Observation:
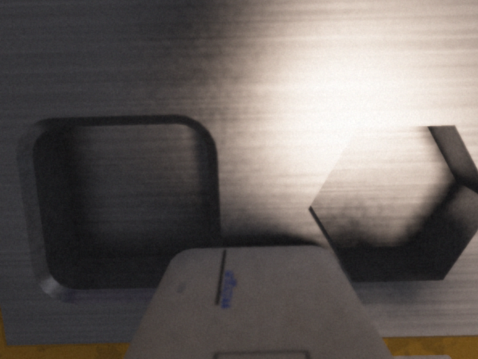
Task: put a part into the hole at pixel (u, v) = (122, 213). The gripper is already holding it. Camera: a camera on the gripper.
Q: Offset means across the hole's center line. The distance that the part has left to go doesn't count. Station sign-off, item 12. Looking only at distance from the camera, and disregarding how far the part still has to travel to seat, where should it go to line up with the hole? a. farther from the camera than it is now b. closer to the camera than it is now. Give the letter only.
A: b
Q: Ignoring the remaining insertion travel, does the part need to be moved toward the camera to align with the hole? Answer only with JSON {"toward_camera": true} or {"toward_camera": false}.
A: {"toward_camera": true}
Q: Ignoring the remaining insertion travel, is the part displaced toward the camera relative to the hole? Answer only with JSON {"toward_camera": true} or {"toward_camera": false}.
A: {"toward_camera": false}
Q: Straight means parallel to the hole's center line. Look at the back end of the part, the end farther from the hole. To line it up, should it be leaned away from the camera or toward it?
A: Away
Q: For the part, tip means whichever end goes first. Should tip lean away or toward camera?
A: toward
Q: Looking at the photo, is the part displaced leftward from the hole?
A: No
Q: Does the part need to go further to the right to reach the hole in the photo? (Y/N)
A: N
